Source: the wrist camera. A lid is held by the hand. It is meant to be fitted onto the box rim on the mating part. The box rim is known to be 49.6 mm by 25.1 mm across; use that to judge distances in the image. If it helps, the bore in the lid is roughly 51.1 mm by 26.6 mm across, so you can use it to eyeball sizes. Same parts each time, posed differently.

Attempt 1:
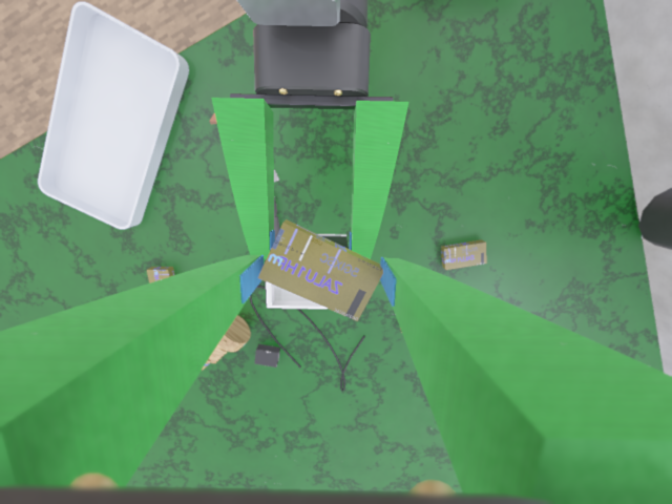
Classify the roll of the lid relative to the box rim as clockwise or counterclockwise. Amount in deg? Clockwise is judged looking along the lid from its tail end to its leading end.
25° clockwise

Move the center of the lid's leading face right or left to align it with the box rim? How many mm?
5 mm left

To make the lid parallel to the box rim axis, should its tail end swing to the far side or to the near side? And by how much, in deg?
1° to the far side

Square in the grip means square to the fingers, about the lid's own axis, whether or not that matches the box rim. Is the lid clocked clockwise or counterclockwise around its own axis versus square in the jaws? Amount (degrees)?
25° clockwise
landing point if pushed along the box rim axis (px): (323, 257)
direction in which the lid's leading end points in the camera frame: [-0.06, -0.22, 0.97]

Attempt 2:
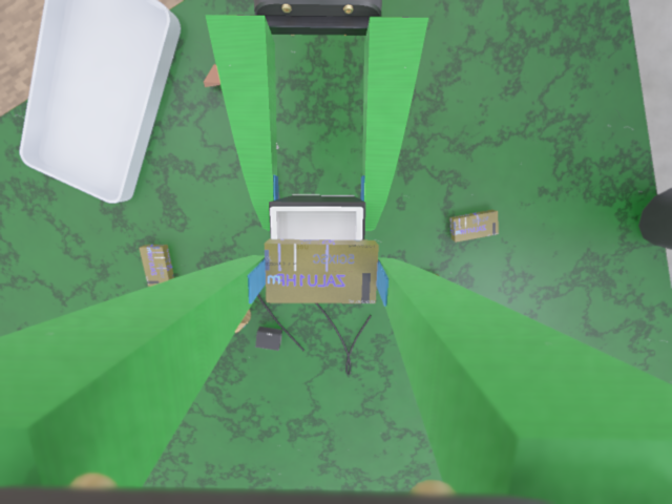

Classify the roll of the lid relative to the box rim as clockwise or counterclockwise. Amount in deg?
1° clockwise

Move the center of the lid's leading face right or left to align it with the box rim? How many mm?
3 mm left

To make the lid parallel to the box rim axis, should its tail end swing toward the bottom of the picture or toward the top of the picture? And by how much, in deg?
0°

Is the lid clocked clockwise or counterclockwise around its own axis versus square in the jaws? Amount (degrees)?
0°
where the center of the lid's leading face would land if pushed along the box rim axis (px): (322, 262)
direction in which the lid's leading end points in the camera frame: [-0.03, -0.23, 0.97]
